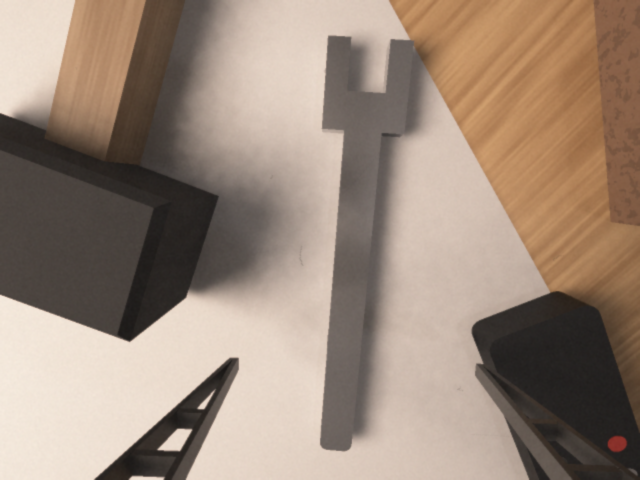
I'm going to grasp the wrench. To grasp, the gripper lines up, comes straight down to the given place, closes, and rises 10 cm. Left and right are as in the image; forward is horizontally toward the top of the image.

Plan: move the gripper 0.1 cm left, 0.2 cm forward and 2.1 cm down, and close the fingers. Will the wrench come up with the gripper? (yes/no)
yes

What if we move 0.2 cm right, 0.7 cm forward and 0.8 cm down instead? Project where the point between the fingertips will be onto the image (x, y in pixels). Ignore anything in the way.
(360, 338)
